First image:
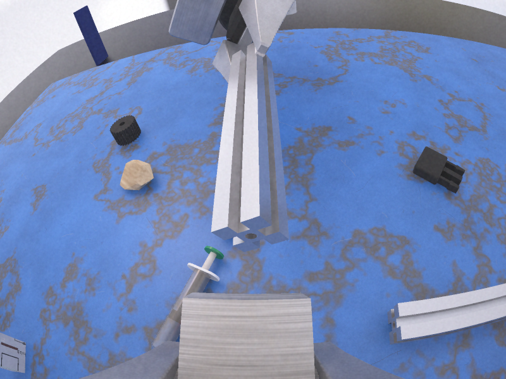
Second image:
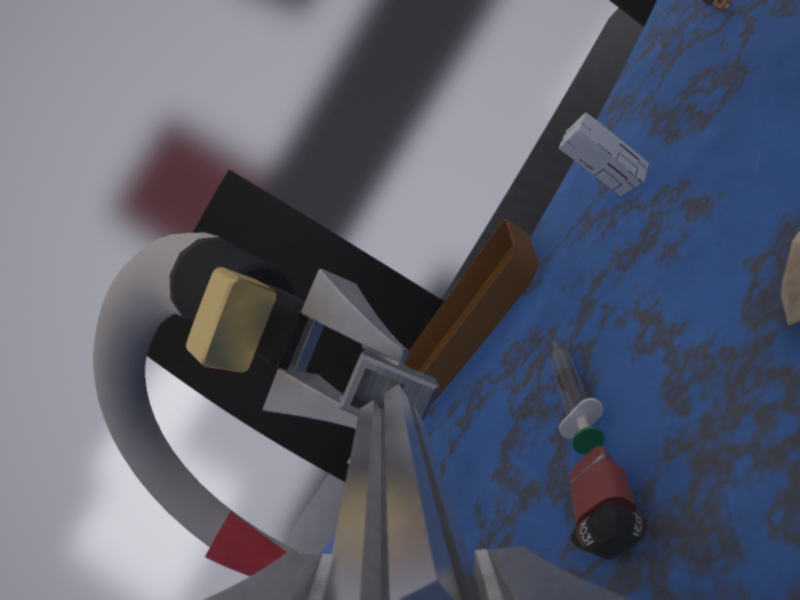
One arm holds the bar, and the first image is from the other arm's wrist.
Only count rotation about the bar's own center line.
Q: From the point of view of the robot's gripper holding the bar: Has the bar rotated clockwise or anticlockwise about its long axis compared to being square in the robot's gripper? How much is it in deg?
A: anticlockwise, 31 degrees

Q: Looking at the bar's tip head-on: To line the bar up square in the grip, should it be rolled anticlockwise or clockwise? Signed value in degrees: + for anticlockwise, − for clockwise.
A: 31

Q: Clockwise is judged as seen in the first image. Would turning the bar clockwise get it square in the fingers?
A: no

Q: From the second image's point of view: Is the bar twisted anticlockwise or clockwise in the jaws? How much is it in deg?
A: anticlockwise, 31 degrees
